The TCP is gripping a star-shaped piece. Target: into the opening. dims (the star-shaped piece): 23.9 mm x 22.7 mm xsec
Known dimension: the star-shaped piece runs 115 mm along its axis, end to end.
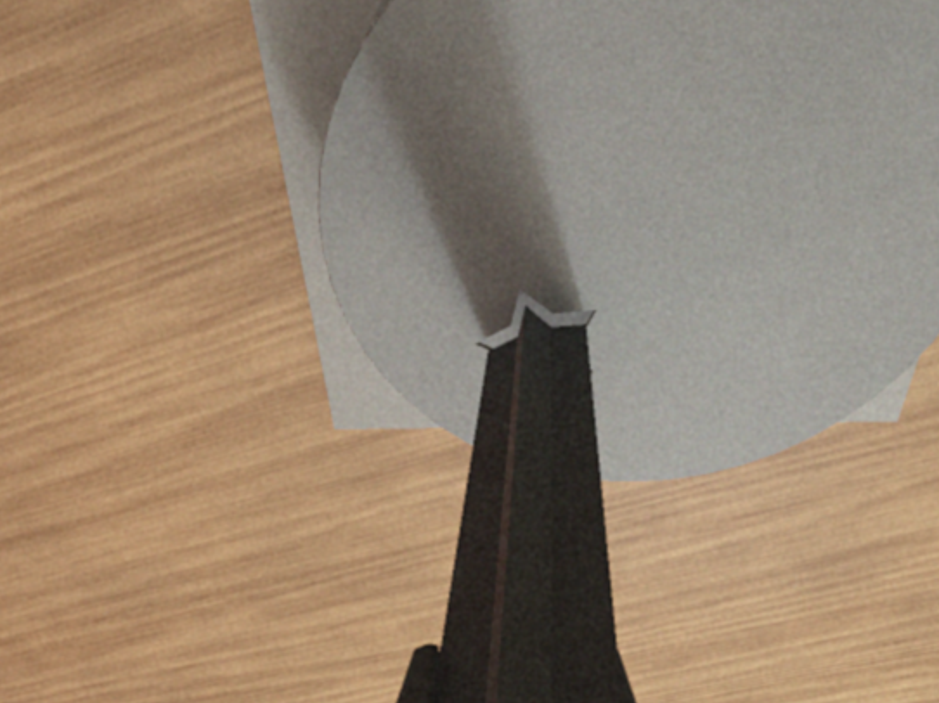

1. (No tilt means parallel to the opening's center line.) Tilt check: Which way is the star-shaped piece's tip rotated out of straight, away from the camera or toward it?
The tip is rotated 11° away from the camera.
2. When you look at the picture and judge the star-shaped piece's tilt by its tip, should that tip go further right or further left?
The tip should go further left.
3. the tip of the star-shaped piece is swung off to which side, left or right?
right
